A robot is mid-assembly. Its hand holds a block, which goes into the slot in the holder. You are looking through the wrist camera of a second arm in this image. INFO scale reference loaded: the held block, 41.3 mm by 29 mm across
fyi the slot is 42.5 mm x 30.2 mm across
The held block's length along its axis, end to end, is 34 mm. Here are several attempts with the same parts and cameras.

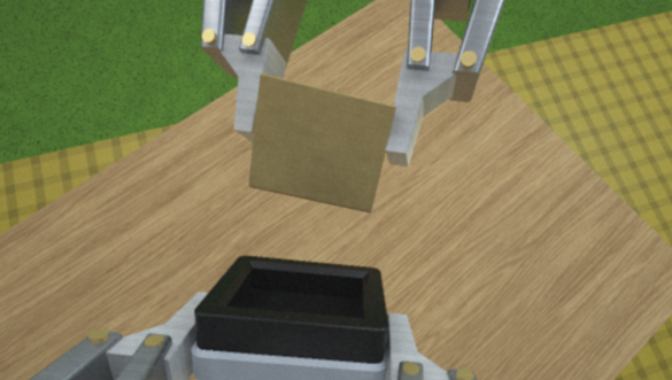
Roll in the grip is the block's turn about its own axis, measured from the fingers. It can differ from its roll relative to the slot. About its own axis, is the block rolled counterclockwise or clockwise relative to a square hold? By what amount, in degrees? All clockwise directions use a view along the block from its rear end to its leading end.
13.7° counterclockwise
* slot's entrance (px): [302, 286]
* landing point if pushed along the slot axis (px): [311, 262]
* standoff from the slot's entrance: 28.8 mm

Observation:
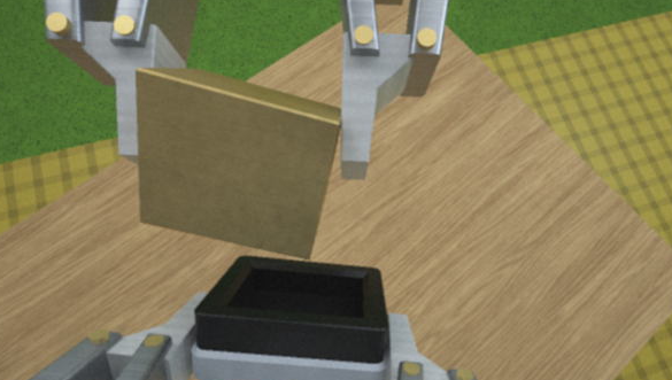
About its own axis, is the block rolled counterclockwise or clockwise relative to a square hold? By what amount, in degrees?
1.1° clockwise
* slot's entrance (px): [302, 286]
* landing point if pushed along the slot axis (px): [245, 299]
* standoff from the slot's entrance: 25.5 mm

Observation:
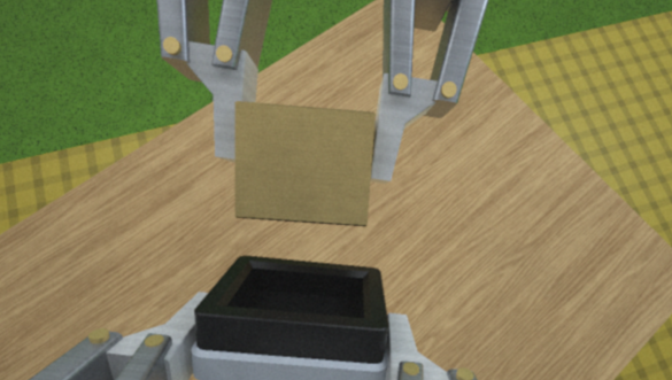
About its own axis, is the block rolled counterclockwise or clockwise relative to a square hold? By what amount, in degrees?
0.6° clockwise
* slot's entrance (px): [302, 286]
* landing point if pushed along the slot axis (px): [304, 271]
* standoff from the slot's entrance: 21.3 mm

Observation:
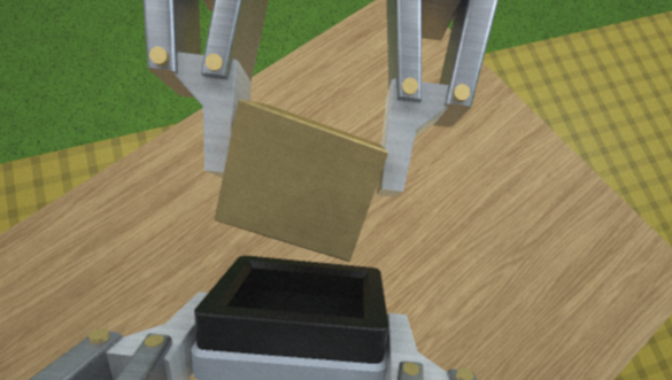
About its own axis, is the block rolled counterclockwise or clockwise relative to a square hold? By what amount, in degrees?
0.1° counterclockwise
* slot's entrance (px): [302, 286]
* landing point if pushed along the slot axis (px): [290, 279]
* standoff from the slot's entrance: 19.1 mm

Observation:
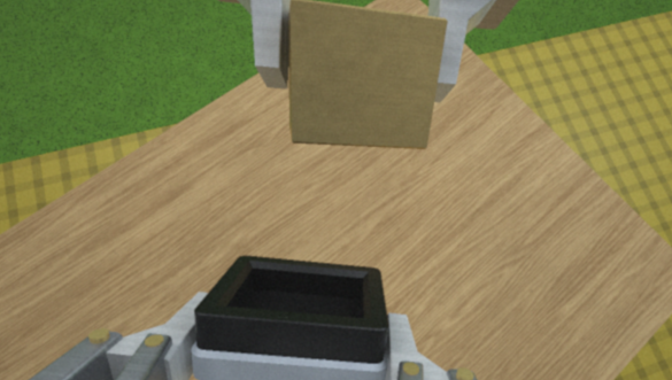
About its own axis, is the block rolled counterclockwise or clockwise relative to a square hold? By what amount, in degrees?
9.7° counterclockwise
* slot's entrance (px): [302, 286]
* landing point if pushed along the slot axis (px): [340, 271]
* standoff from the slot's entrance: 49.5 mm

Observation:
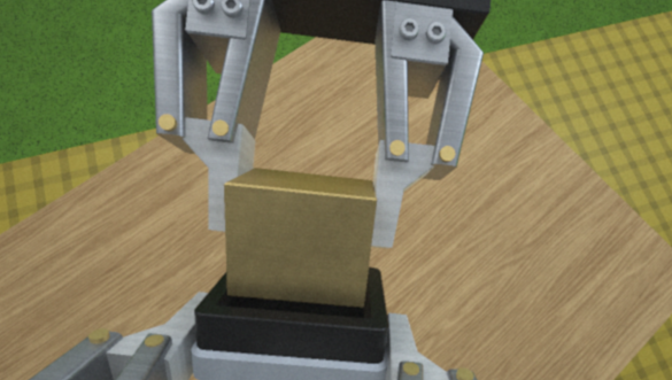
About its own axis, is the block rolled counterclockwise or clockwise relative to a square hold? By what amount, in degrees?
0.0°
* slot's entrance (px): [302, 286]
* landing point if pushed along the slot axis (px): [302, 286]
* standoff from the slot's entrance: 1.8 mm

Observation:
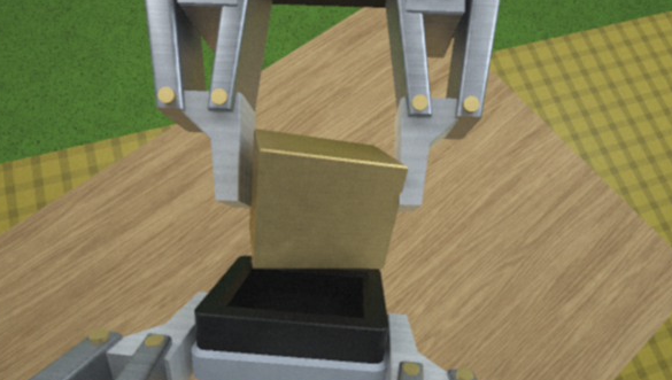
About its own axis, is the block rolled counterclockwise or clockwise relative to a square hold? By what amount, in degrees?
17.5° counterclockwise
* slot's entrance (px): [302, 286]
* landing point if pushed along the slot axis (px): [311, 281]
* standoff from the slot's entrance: 12.8 mm

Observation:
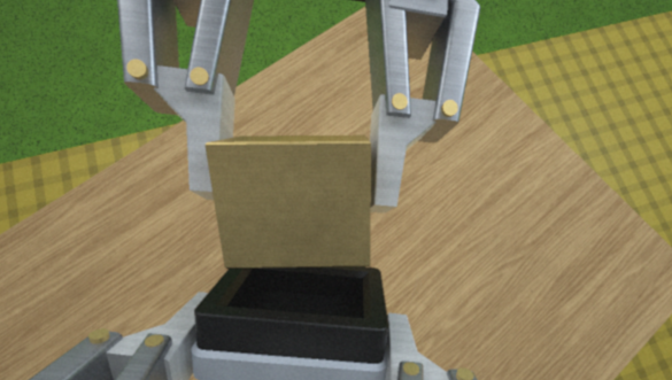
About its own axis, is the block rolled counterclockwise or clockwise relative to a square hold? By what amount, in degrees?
5.2° clockwise
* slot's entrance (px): [302, 286]
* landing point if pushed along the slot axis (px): [302, 289]
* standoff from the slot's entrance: 14.5 mm
